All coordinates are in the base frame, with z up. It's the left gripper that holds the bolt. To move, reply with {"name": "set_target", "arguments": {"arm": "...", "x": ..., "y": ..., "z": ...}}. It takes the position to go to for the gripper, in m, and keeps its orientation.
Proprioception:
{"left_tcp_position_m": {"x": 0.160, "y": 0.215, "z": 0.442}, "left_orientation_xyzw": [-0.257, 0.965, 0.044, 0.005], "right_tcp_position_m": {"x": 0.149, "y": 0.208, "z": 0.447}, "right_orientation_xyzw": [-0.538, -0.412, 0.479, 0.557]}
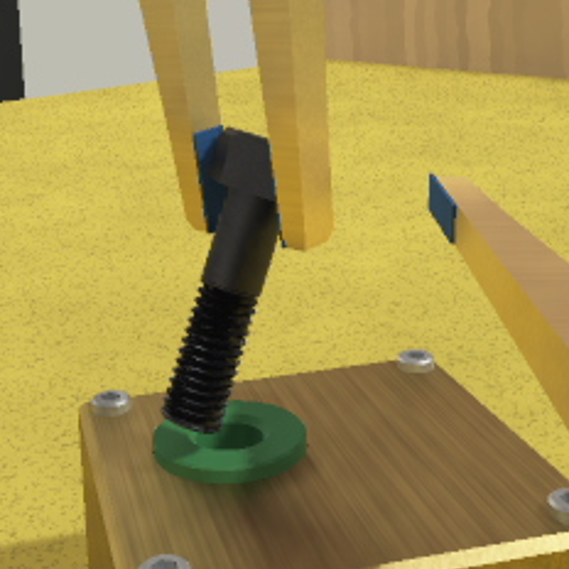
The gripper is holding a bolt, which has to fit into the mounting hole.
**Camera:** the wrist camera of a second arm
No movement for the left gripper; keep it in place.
{"name": "set_target", "arguments": {"arm": "left", "x": 0.160, "y": 0.215, "z": 0.442}}
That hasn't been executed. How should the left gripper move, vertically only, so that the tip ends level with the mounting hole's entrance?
{"name": "set_target", "arguments": {"arm": "left", "x": 0.160, "y": 0.215, "z": 0.437}}
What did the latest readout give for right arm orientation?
[-0.538, -0.412, 0.479, 0.557]
